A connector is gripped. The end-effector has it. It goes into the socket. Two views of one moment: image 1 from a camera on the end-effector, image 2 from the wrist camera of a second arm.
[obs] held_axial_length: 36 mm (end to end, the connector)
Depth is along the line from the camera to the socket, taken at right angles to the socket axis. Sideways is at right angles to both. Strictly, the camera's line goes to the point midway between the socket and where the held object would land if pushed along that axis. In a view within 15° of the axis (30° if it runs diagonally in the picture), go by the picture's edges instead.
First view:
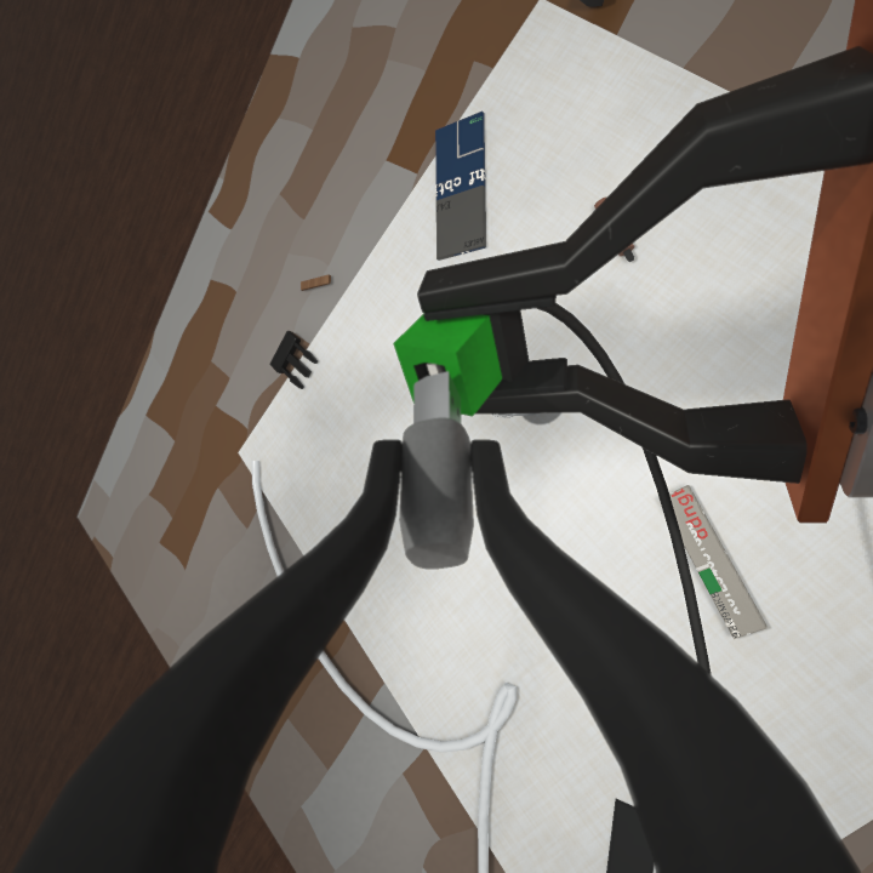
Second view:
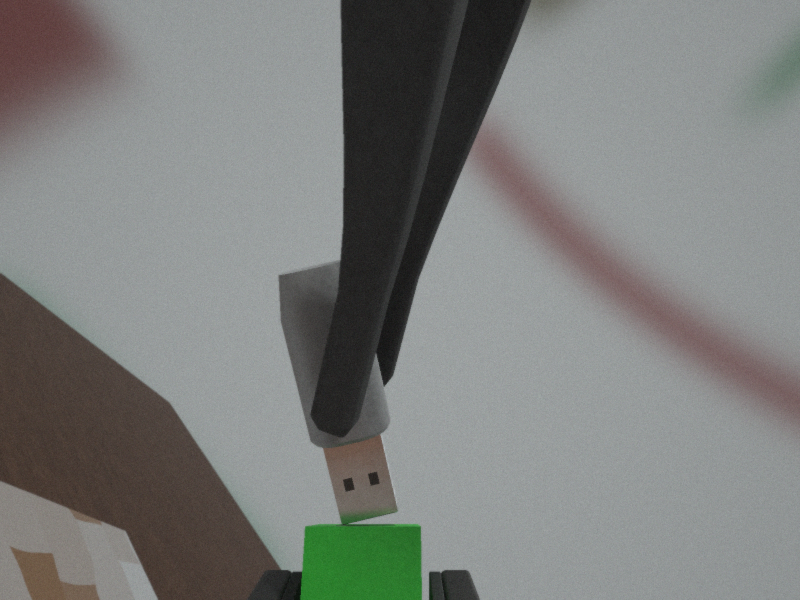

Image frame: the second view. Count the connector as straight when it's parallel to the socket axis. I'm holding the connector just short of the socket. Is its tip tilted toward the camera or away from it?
Away from the camera.

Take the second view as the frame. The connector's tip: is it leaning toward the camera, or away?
away

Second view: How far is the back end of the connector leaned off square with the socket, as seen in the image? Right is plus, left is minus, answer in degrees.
-14°

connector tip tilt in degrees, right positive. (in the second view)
14

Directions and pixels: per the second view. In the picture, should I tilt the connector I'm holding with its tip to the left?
Yes

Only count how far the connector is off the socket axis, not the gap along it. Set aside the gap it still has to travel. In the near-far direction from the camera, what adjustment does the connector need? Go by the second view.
Move it farther from the camera.
